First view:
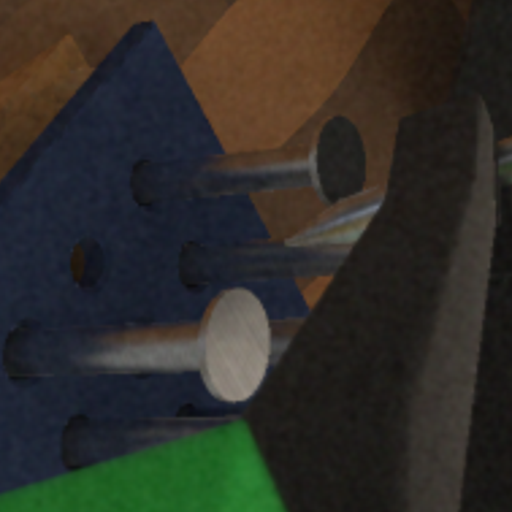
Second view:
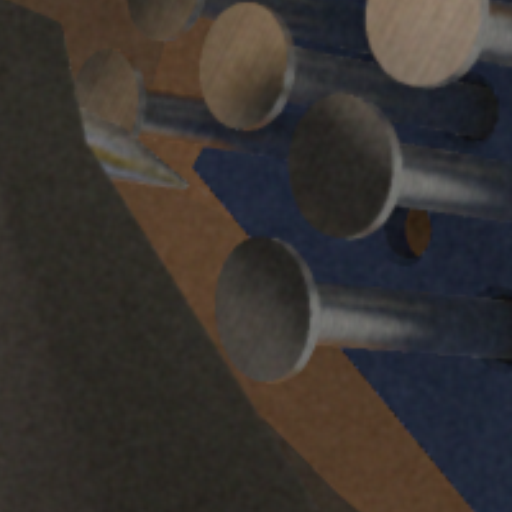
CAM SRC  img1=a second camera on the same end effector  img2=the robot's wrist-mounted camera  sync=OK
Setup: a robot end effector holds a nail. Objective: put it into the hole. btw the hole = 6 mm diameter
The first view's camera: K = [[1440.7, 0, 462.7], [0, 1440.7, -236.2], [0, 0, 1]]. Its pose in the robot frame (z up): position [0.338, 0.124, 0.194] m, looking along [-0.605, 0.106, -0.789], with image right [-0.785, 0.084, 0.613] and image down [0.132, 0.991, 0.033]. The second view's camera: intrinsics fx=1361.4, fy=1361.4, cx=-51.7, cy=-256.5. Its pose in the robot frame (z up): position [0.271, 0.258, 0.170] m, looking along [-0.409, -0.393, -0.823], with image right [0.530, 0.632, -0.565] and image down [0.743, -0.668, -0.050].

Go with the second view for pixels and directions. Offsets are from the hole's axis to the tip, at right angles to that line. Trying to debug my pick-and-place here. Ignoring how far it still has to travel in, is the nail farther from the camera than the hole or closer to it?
Farther
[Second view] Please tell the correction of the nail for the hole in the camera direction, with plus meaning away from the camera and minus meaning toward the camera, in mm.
-1 mm
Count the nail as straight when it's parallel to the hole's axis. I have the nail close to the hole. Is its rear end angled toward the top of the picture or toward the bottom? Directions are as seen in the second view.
Top
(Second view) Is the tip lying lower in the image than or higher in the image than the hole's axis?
higher
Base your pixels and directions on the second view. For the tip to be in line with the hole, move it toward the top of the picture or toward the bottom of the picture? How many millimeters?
down, 1 mm
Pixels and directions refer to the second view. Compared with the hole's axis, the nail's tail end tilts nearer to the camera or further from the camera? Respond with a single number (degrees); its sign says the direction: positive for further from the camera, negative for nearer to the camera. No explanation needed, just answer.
21.1
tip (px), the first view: (285, 243)
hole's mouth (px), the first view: (92, 261)
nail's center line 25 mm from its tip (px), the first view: (489, 168)
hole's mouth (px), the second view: (402, 226)
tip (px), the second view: (186, 186)
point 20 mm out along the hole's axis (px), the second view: (255, 207)
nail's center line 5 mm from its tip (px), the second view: (137, 164)
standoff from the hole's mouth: 28 mm
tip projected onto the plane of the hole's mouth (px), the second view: (397, 215)
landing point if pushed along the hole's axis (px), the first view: (98, 258)
